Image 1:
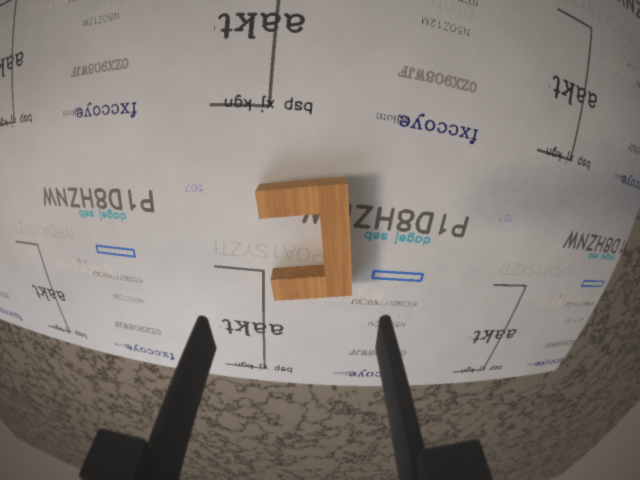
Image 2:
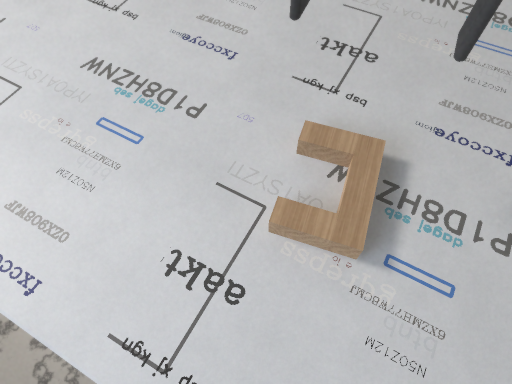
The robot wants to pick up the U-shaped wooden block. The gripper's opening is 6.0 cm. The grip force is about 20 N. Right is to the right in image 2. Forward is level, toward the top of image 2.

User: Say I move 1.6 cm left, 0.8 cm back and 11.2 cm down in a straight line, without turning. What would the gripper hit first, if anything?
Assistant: The U-shaped wooden block
